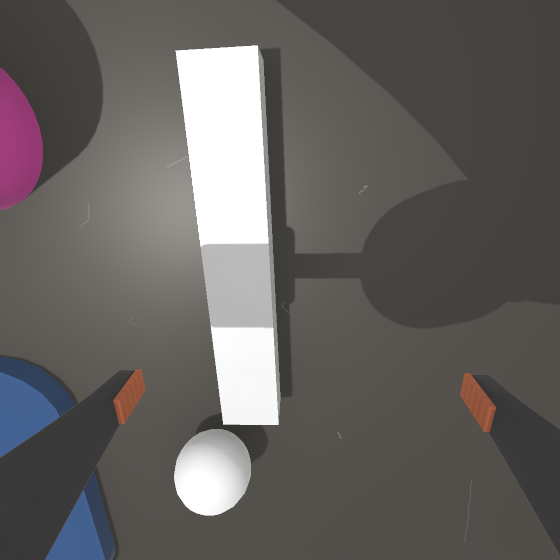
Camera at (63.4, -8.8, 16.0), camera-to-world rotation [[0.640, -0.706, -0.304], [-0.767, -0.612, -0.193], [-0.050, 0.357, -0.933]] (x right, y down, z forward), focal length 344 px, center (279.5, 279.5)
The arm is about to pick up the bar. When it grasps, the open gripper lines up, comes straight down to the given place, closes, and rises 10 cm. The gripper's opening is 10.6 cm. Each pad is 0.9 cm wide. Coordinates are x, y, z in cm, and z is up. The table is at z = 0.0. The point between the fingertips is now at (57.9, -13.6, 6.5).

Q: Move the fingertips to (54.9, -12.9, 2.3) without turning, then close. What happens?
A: The fingers miss it, and close on air.

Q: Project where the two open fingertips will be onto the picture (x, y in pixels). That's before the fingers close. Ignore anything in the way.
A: (135, 354) and (359, 356)

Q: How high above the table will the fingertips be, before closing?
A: 2.3 cm
